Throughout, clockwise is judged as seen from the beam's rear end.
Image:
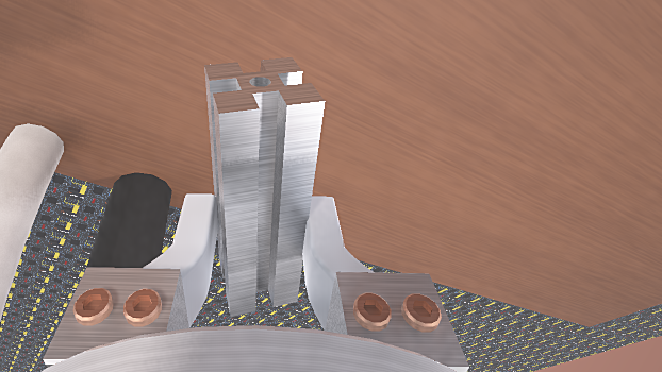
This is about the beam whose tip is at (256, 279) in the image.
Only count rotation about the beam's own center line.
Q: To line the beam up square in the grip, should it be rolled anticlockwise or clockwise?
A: Clockwise
